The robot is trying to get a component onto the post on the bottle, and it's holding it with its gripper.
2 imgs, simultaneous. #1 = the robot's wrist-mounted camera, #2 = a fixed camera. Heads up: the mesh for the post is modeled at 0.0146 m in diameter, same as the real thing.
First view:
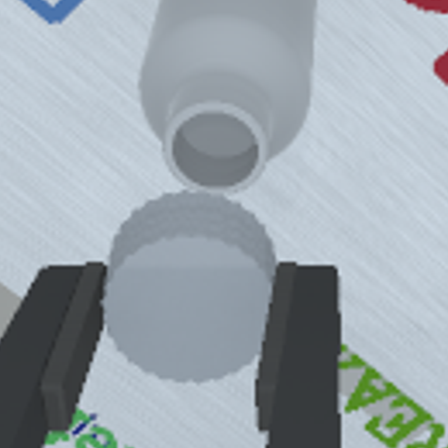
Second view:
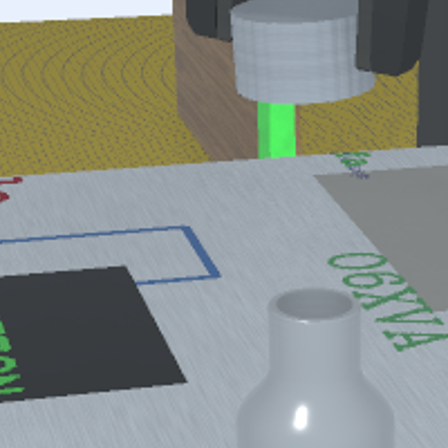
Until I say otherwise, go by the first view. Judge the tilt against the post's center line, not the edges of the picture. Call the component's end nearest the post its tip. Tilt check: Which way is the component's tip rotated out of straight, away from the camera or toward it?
The tip is rotated 2° away from the camera.
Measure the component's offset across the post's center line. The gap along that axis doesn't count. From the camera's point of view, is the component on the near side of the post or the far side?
The near side.
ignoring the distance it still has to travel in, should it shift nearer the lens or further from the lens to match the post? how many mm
further from the lens, 1.8 mm
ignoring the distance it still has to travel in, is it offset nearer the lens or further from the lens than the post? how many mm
nearer the lens, 1.8 mm
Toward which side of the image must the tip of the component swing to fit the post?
Right
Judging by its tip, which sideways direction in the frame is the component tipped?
Left
